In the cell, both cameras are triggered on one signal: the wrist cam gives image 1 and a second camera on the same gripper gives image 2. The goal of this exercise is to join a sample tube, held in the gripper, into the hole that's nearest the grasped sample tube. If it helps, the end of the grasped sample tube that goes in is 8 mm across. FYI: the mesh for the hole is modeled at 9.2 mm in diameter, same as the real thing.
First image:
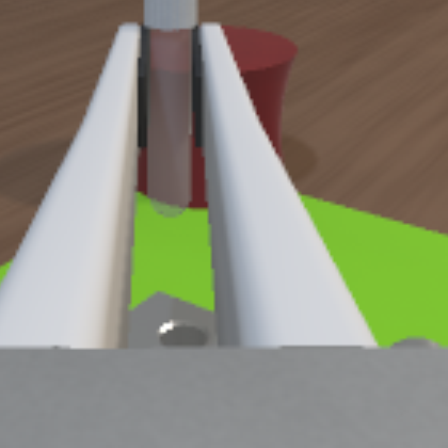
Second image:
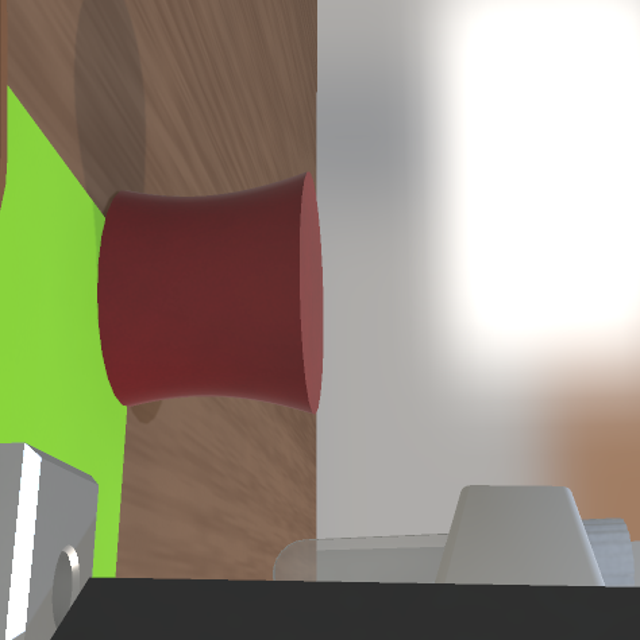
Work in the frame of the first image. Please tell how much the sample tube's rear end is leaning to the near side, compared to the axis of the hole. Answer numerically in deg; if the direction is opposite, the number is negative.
-3
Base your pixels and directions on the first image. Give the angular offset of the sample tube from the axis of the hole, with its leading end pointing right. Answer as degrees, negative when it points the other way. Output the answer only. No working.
-1
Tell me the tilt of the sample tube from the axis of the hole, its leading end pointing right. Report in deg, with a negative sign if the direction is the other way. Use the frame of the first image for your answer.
-1
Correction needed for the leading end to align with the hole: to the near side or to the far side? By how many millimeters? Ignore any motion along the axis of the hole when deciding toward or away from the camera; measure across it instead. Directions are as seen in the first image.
far side, 1.9 mm
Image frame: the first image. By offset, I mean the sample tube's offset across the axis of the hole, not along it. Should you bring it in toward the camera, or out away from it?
Out away from it
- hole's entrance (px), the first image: (183, 335)
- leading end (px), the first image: (169, 214)
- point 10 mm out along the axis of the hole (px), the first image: (183, 288)
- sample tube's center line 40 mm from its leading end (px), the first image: (170, 9)
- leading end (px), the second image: (273, 574)
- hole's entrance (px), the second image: (66, 589)
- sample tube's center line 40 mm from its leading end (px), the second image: (596, 560)
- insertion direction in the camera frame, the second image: [-1.00, 0.03, 0.01]
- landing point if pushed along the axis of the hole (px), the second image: (59, 580)
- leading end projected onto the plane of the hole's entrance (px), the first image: (171, 340)
